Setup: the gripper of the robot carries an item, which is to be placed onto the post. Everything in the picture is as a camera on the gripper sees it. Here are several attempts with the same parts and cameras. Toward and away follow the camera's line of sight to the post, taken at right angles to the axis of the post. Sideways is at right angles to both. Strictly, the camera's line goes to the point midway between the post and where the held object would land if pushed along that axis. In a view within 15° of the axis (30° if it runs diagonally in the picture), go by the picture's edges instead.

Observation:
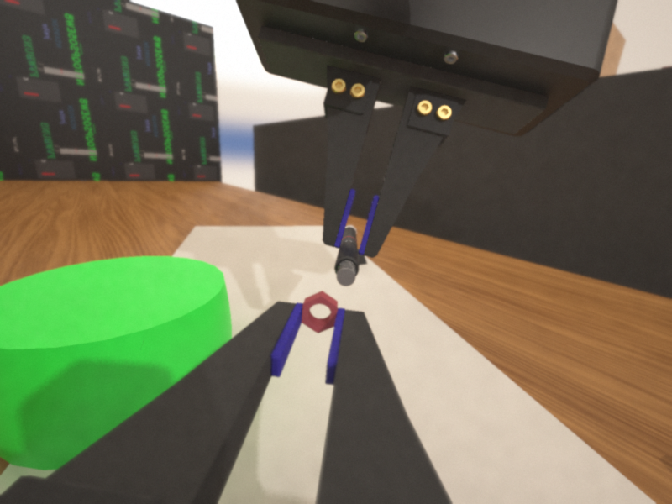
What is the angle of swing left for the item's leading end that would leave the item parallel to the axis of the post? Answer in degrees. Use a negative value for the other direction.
-3
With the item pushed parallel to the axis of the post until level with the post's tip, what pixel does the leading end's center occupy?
[322, 303]

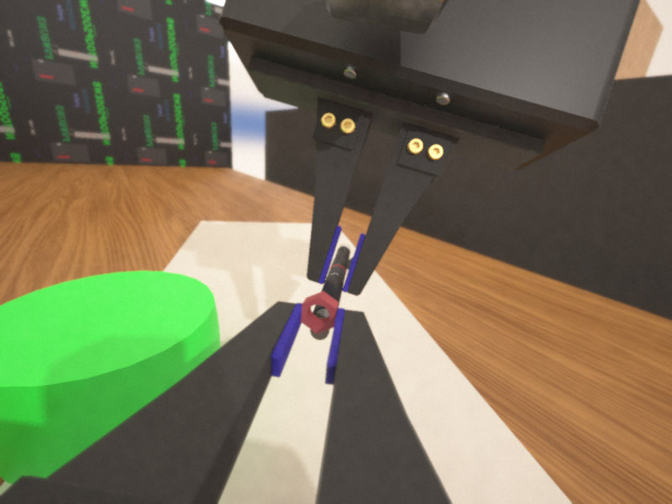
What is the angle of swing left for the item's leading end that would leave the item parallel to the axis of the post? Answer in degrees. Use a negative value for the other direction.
3
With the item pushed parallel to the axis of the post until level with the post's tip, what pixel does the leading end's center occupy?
[322, 306]

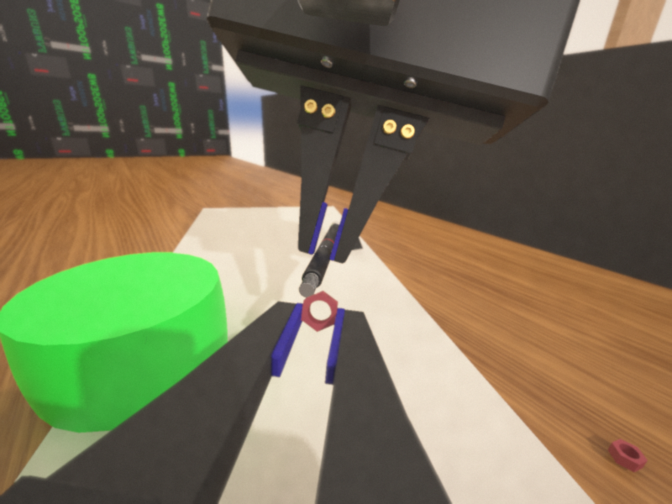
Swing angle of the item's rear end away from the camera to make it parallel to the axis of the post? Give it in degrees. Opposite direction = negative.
17
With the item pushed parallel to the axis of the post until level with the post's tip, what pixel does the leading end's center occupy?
[328, 284]

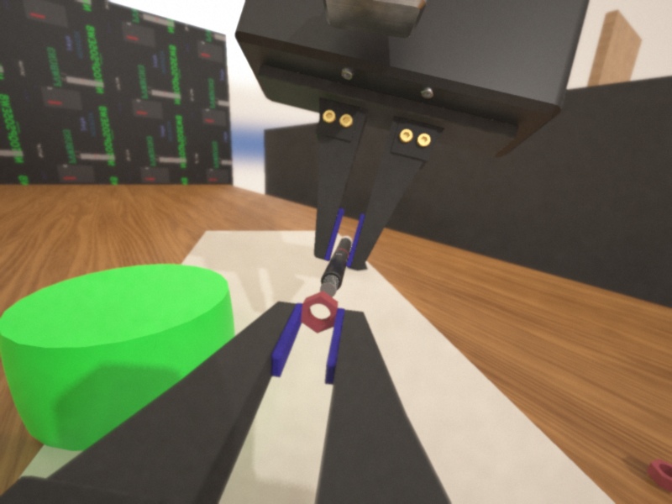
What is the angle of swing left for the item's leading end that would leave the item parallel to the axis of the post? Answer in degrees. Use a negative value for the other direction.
0
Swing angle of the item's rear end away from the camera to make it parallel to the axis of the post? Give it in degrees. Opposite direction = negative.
0
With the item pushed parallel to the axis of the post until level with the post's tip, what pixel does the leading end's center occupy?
[327, 290]

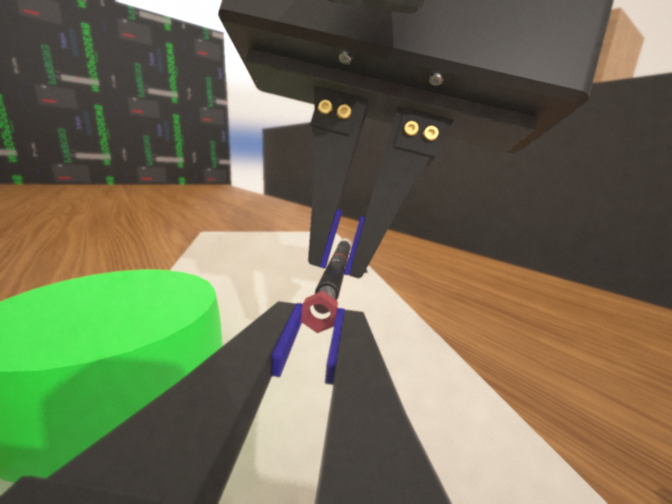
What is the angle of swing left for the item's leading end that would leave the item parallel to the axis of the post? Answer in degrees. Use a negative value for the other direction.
0
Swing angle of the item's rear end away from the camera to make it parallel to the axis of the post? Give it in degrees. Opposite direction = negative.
0
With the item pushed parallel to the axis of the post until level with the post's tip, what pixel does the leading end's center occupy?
[322, 305]

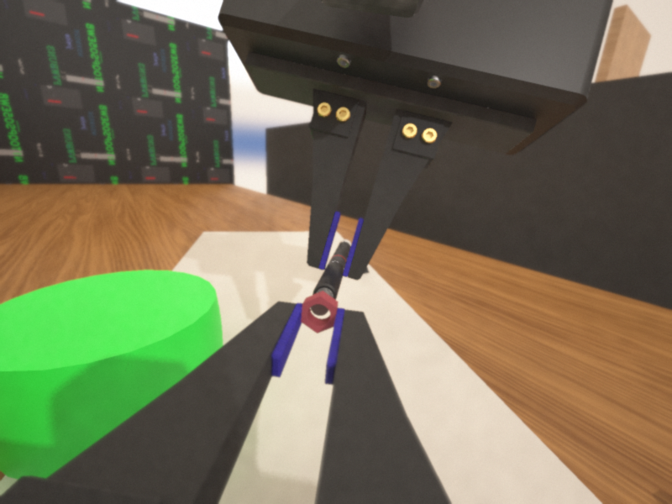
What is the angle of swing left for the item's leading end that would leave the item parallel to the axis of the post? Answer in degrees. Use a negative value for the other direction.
0
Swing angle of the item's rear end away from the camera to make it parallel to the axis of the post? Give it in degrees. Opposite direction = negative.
0
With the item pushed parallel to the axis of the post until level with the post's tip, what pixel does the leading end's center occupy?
[322, 304]

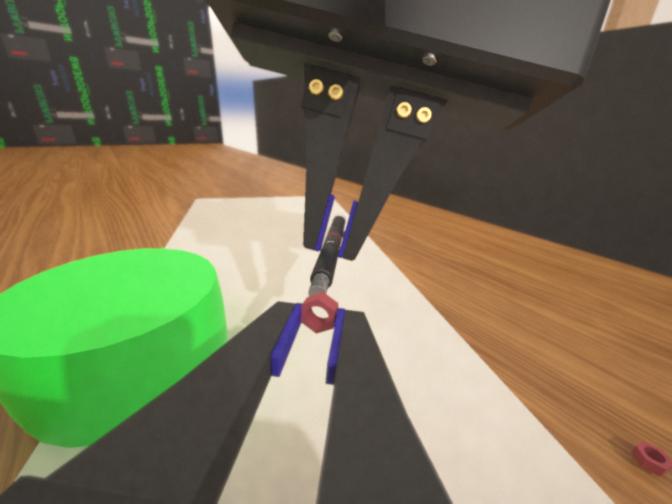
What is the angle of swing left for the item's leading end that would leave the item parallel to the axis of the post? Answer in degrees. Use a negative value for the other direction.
8
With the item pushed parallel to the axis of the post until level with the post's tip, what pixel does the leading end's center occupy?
[325, 293]
